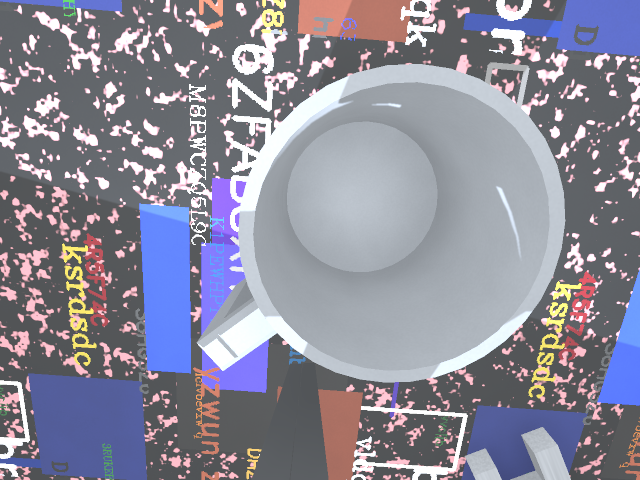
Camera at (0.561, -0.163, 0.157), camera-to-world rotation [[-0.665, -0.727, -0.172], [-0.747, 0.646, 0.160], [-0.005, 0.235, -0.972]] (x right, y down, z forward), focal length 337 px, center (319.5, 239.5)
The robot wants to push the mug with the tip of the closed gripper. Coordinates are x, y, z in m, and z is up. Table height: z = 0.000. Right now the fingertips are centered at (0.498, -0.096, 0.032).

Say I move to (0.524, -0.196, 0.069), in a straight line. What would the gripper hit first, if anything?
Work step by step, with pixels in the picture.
Path of the gripper's tip: (303, 380) to (515, 181)
Height above the table: 0.032 m to 0.069 m
After 0.031 m, a finger hits the mug at (385, 380).
Answer: The mug
